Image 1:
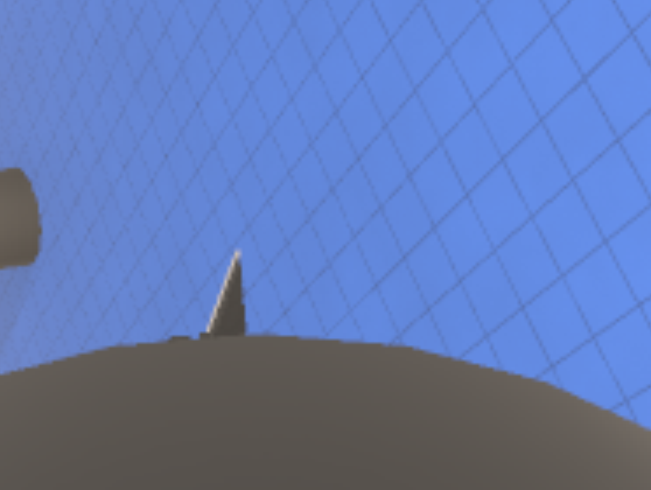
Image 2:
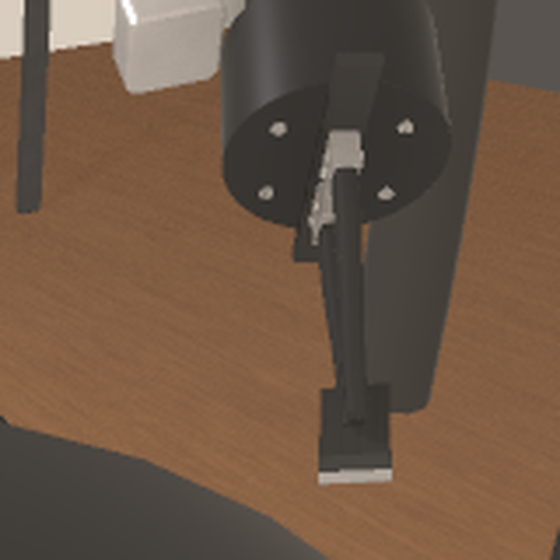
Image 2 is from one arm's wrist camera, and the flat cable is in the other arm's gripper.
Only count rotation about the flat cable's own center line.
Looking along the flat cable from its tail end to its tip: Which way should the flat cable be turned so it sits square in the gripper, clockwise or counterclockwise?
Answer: Counterclockwise
